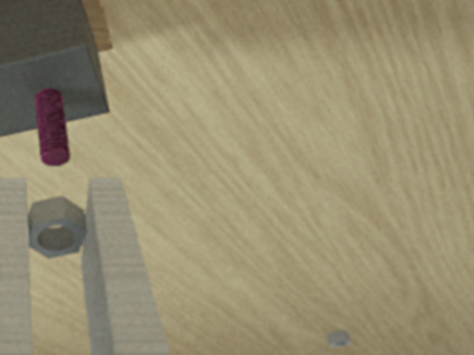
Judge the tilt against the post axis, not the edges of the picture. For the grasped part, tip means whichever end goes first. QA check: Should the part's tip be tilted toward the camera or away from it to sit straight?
The tip should be tilted 13° toward the camera.

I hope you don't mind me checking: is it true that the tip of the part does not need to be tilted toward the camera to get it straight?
No

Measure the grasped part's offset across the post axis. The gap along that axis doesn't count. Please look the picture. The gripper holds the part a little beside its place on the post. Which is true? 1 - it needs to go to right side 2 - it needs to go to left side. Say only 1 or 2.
1
